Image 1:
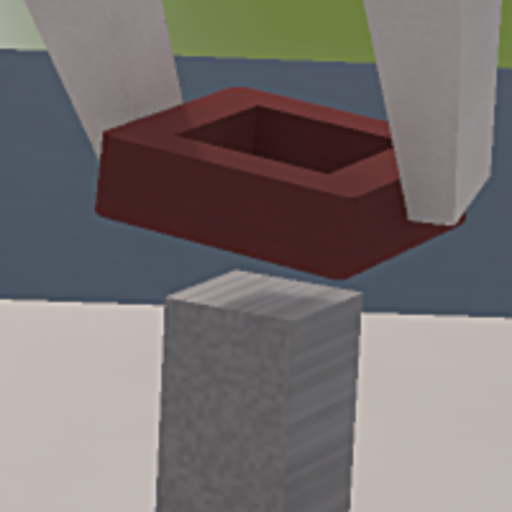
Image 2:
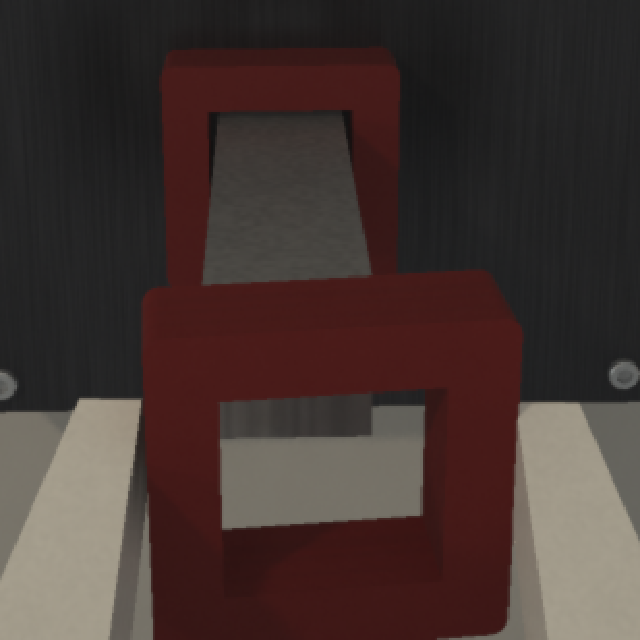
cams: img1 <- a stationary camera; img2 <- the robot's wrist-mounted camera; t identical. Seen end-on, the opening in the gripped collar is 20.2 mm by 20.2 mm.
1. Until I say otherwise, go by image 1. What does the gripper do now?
Tilt the gripped collar's rear end 4 degrees left and 4 degrees farther from the camera, pivoting on its leading end. Move the gripped collar 2 mm left and 3 mm farther from the camera. Then guide it straight on.

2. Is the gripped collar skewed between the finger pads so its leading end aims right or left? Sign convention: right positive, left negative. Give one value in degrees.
-8
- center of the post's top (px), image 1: (264, 294)
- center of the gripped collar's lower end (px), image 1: (282, 219)
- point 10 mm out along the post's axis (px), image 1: (268, 212)
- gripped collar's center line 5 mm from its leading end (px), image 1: (287, 178)
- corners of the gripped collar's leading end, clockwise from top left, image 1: (88, 214), (228, 161), (469, 223), (342, 283)
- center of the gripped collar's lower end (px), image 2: (320, 432)
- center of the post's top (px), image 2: (288, 362)
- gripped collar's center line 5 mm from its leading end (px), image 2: (327, 463)
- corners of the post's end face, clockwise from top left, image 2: (201, 286), (373, 283), (371, 436), (205, 439)
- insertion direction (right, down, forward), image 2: [-0.02, -0.26, 0.97]
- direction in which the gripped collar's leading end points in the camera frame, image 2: [-0.11, -0.29, 0.95]
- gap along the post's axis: 10 mm
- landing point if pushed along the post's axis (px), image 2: (316, 380)
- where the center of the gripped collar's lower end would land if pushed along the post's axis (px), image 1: (277, 302)

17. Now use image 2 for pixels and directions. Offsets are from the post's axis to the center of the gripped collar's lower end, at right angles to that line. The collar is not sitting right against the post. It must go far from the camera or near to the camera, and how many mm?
Near to the camera, by 2 mm.

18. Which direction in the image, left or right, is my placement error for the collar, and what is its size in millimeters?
Right, 3 mm

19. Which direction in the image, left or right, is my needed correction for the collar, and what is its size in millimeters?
Left, 3 mm
